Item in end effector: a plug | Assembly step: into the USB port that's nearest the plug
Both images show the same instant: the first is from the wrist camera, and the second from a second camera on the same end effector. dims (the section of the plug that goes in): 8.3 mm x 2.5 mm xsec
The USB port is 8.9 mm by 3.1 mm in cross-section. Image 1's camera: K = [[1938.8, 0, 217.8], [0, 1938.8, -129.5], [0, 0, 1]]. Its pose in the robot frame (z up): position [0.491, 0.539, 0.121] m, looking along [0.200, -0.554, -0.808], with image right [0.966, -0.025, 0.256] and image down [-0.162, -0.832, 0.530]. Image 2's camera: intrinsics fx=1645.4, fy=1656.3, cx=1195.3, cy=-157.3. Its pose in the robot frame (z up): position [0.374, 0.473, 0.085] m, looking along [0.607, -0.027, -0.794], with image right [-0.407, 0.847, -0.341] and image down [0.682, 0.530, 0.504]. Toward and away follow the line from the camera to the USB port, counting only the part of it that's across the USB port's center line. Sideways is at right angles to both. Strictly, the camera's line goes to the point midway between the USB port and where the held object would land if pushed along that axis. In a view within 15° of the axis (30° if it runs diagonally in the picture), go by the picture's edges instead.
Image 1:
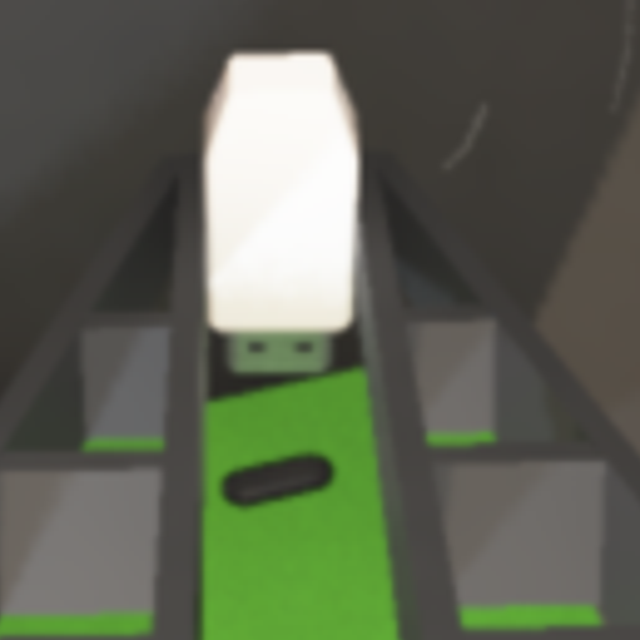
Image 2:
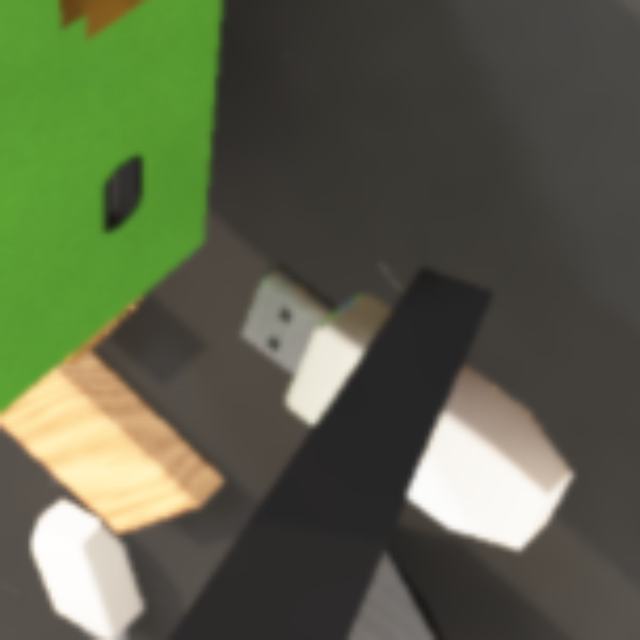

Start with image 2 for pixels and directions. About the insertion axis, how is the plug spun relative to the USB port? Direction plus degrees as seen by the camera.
CW 14.6°
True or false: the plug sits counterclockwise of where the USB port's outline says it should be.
False.
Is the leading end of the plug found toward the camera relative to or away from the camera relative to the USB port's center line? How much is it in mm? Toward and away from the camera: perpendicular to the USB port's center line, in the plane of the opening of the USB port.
Toward, 1 mm
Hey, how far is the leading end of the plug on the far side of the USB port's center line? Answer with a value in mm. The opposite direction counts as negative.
-1
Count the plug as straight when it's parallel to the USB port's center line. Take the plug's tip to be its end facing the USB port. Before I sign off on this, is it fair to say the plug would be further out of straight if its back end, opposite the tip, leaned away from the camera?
No
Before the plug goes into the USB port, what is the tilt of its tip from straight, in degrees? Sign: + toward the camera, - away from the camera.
-1.6°
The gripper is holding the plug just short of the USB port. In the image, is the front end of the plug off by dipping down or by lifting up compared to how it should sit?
up
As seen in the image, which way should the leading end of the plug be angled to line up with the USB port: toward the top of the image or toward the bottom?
bottom
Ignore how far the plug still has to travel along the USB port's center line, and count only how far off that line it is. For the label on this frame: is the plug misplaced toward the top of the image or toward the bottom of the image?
Bottom
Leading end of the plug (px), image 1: [278, 361]
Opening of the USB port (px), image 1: [277, 480]
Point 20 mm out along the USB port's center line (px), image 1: [275, 311]
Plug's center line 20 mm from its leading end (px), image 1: [280, 183]
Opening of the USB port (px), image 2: [122, 194]
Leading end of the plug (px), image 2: [260, 299]
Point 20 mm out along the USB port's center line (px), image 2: [313, 318]
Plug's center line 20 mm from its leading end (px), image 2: [444, 435]
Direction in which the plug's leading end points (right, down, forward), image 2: [-0.83, -0.56, 0.08]
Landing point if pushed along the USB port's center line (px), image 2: [111, 202]
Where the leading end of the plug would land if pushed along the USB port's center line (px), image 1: [280, 490]
